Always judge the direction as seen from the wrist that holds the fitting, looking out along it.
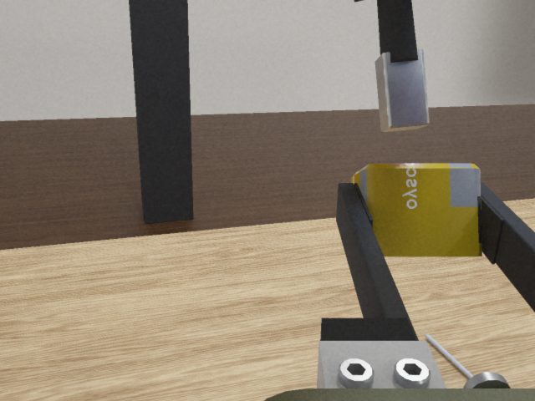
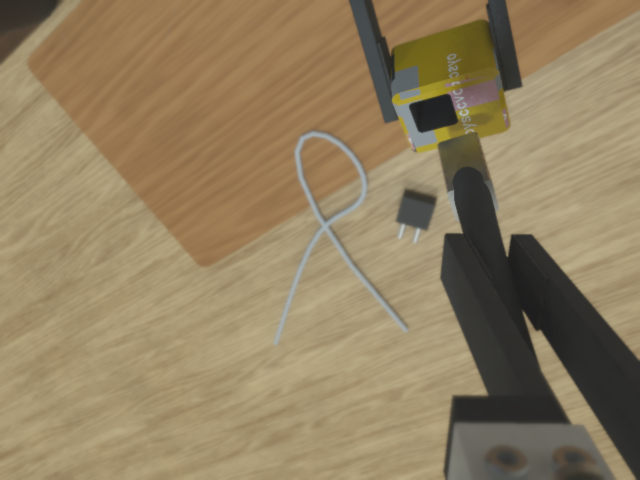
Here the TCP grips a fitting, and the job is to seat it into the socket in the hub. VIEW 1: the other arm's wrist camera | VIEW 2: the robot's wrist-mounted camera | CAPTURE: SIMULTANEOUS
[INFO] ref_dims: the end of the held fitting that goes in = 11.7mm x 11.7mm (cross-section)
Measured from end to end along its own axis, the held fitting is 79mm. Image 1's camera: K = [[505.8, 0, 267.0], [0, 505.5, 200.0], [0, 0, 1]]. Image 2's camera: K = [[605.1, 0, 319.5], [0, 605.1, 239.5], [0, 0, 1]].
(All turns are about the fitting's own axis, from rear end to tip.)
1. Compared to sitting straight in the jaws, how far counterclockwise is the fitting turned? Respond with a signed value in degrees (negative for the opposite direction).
22.6
